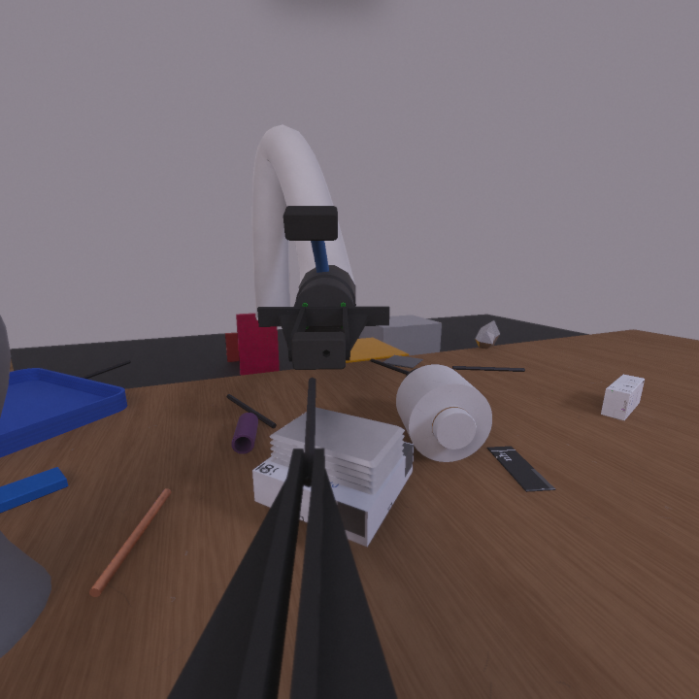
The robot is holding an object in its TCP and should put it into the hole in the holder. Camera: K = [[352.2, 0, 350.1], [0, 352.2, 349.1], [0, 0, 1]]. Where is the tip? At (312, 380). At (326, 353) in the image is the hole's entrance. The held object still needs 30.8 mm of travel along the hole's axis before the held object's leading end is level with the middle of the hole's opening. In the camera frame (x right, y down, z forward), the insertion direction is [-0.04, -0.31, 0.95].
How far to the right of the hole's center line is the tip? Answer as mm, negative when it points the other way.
-6.0
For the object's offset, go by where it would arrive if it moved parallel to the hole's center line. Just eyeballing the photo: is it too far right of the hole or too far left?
It's too far left.
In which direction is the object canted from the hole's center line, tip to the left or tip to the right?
Left
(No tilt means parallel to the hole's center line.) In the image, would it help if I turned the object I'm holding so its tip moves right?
Yes
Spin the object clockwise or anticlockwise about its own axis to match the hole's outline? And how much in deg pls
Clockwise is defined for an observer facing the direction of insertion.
Unclear from this view: somewhere between 21° clockwise and 14° anticlockwise. A closer look or another angle would help.
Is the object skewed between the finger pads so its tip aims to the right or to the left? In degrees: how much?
Left, 3°
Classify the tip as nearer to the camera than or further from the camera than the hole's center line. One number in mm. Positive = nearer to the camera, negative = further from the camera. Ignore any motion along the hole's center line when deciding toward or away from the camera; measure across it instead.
-5.1
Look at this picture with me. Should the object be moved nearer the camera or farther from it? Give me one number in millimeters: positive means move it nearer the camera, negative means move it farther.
+5.1 mm
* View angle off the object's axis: 24°
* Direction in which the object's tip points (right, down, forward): [-0.09, -0.33, 0.94]
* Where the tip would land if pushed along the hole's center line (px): (315, 360)
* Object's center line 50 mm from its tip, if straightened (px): (304, 431)
